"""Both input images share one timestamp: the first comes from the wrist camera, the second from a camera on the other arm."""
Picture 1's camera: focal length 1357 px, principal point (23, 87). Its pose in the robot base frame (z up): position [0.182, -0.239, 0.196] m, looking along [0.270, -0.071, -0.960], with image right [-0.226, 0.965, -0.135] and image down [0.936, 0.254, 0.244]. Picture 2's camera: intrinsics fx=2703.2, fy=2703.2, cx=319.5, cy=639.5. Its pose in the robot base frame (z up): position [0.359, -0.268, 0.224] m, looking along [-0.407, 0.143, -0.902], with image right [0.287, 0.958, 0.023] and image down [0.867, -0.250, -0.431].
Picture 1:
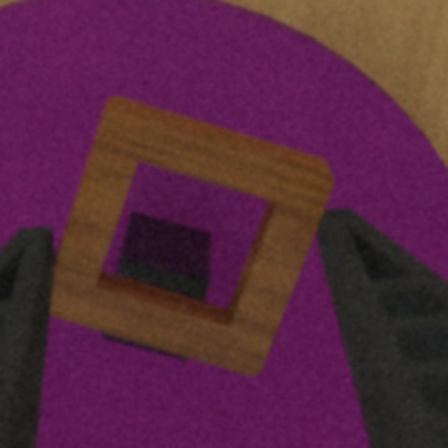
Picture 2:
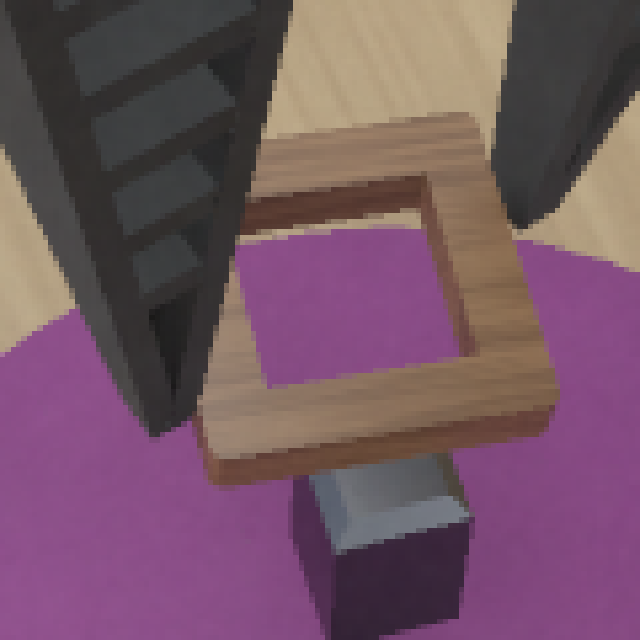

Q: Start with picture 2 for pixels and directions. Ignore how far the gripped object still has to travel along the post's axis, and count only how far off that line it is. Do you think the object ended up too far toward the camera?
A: No
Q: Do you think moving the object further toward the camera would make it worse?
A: No
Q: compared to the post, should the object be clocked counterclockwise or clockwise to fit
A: counterclockwise
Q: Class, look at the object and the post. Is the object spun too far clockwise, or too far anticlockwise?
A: clockwise
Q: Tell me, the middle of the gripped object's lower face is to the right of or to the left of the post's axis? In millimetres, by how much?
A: left, 4.5 mm
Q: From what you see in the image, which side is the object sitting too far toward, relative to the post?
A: The left
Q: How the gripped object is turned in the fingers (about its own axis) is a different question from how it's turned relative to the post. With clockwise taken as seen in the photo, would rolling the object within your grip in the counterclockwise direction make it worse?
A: No
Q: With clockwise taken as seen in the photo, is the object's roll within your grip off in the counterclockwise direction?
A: No
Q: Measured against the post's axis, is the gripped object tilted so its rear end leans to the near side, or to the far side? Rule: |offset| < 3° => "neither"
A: neither
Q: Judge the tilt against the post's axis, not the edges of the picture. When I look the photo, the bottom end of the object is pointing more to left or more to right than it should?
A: left
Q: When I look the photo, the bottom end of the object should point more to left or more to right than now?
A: right
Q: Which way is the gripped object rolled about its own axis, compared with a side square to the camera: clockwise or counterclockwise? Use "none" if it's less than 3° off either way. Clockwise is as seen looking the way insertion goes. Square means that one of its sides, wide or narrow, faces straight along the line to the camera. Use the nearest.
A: counterclockwise
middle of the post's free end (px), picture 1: (154, 315)
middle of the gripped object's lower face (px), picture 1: (183, 228)
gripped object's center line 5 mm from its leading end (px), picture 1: (184, 244)
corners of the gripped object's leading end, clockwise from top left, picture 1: (108, 92), (331, 160), (254, 358), (42, 294)
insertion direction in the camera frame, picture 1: [0.14, -0.24, 0.96]
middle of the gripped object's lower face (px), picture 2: (341, 313)
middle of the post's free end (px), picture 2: (384, 463)
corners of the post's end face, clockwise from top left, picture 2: (319, 432), (417, 408), (449, 494), (349, 520)
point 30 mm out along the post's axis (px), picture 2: (402, 262)
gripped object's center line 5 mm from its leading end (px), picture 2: (347, 281)
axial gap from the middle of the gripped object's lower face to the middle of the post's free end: 2.2 mm
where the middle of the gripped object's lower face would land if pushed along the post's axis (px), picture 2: (340, 327)
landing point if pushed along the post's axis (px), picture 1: (183, 223)
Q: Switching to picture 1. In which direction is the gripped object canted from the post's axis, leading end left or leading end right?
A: left
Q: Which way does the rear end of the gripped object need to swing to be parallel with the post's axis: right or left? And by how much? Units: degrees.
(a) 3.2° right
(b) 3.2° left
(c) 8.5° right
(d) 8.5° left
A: b
